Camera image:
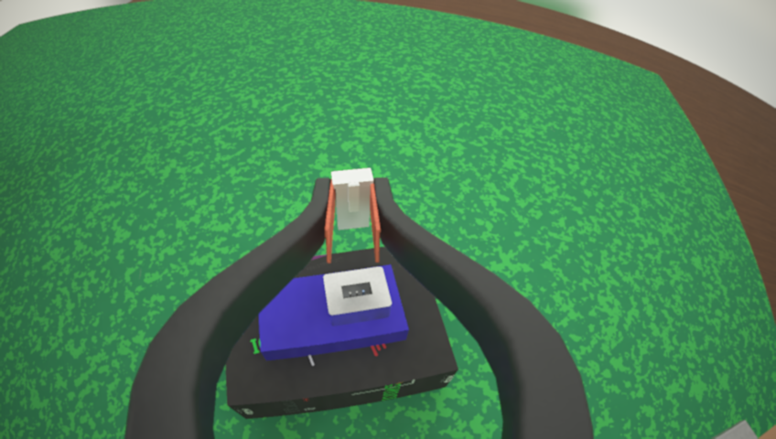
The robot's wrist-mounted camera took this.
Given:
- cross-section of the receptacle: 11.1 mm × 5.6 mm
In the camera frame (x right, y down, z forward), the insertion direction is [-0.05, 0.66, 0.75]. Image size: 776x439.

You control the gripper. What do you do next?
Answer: Shift the gripped connector 0.9 mm to the right and 12.7 mm toward the viewer. Then guide it straight in.
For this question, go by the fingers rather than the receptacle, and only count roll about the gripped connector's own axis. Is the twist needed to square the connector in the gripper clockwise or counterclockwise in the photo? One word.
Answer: clockwise
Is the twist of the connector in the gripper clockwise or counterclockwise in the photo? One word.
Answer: counterclockwise
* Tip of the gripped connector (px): [352, 223]
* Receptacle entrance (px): [356, 290]
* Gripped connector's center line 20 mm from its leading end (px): [352, 180]
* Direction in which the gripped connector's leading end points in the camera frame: [-0.05, 0.66, 0.75]
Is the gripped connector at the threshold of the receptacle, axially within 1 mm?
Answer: No
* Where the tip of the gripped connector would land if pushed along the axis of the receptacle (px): [353, 262]
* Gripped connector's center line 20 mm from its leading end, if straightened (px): [352, 180]
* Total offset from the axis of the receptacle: 12.7 mm
